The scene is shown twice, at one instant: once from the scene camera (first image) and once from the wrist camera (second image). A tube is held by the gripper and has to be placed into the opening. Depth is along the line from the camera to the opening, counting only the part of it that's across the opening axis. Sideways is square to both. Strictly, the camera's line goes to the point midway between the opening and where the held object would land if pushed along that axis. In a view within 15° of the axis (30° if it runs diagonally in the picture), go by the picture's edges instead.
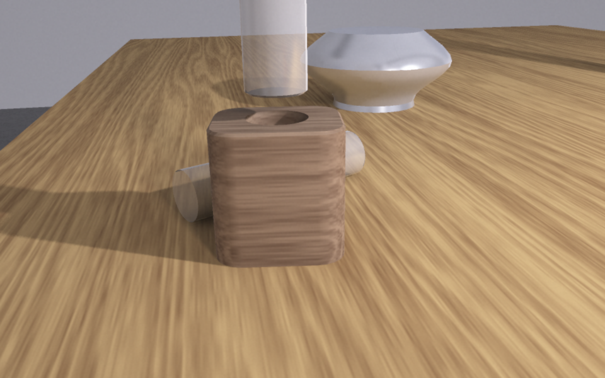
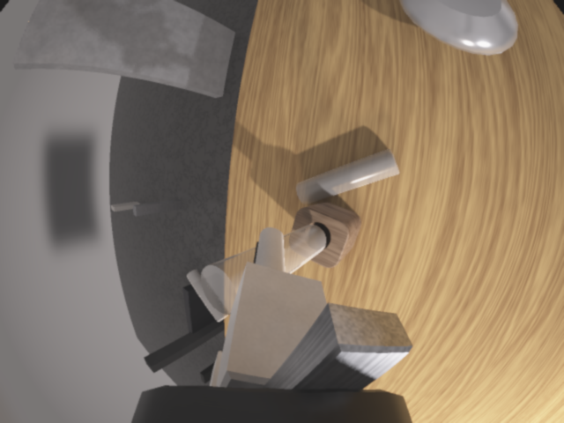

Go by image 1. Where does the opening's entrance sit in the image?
x=276, y=117

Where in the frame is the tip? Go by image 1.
x=275, y=92

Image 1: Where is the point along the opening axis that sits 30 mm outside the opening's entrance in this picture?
x=274, y=37

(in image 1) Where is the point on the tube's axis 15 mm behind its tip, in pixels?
x=274, y=52

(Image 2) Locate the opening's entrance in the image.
x=317, y=236

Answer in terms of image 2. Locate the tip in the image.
x=312, y=239

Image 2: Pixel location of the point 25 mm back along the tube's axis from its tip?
x=298, y=247

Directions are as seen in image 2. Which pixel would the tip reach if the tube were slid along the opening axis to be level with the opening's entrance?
x=317, y=236

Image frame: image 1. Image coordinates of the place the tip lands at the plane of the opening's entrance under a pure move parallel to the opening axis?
x=276, y=117
